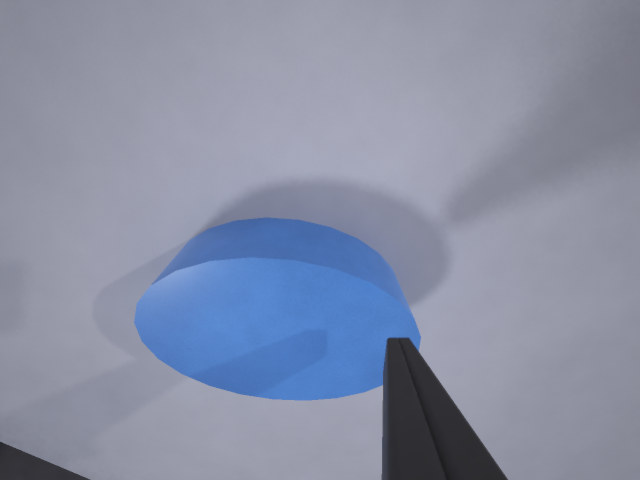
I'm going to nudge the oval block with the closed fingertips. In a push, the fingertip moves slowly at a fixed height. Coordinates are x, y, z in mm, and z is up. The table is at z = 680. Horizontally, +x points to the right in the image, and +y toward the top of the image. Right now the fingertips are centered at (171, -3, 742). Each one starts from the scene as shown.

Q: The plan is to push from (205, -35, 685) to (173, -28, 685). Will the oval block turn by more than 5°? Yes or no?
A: No

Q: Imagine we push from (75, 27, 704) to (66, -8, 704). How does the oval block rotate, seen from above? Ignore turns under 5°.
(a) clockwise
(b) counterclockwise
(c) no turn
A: b

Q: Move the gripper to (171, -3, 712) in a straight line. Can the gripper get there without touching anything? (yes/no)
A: no

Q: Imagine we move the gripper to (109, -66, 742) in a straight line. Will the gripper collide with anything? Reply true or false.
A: false

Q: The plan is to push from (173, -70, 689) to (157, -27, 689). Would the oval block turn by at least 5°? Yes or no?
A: Yes

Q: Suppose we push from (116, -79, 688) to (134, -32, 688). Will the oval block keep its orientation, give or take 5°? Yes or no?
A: No

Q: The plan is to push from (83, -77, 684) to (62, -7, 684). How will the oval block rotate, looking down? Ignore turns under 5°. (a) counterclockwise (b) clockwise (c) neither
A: b

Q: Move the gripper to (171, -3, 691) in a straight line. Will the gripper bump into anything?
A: Yes.

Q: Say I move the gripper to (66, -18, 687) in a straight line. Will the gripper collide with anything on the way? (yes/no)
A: yes

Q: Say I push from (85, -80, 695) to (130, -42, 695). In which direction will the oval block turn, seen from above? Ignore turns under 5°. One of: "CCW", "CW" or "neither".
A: CCW

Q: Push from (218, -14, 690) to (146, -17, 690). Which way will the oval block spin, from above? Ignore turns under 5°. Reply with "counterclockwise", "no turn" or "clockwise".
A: no turn

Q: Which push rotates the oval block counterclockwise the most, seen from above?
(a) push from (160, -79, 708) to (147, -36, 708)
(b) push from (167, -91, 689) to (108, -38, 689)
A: (a)

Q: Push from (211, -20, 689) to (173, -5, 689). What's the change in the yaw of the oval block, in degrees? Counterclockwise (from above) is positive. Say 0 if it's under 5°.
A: 7
